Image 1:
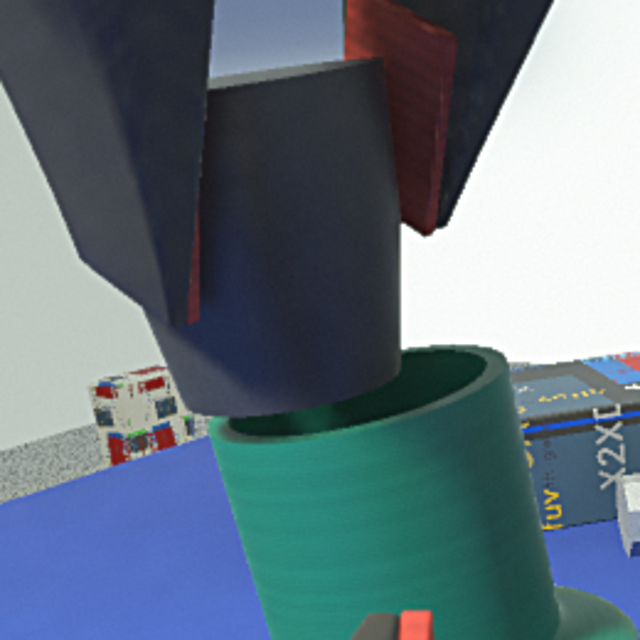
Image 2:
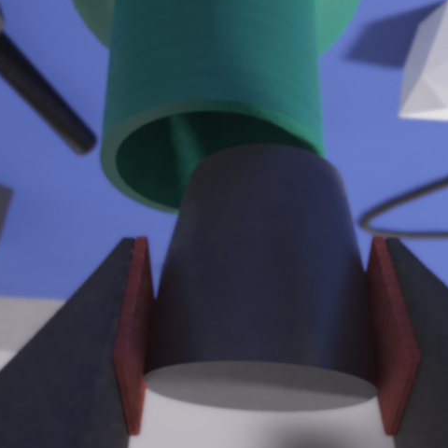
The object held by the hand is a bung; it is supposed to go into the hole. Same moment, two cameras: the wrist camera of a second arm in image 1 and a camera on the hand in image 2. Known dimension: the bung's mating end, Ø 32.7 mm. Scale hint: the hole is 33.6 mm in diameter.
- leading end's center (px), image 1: [292, 385]
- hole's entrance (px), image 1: [357, 390]
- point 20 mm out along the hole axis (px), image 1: [316, 230]
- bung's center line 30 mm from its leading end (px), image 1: [239, 124]
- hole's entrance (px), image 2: [213, 169]
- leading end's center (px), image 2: [266, 189]
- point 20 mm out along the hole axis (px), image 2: [211, 277]
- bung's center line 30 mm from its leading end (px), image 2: [259, 359]
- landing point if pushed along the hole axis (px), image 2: [265, 170]
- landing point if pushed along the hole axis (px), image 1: [301, 414]

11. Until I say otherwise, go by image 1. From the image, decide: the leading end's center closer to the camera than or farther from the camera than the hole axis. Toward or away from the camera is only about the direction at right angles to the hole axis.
closer

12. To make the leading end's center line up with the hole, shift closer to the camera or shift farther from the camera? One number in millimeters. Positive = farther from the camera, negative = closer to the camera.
5.2

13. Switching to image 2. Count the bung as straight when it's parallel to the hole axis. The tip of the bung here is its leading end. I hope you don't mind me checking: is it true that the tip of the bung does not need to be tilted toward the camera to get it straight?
No

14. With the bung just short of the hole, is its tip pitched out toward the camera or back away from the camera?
Back away from the camera
